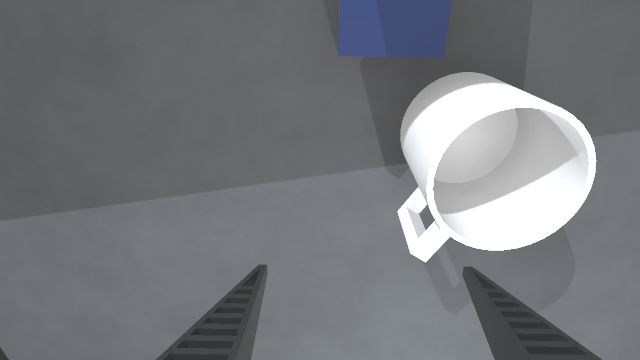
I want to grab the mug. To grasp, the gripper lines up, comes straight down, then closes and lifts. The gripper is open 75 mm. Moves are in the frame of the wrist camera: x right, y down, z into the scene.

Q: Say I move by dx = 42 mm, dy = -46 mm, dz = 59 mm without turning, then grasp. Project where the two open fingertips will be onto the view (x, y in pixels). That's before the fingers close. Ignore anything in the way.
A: (359, 158) and (499, 158)

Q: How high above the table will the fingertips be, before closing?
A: 78 mm

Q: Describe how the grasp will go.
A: It's held firmly, and lifts cleanly.
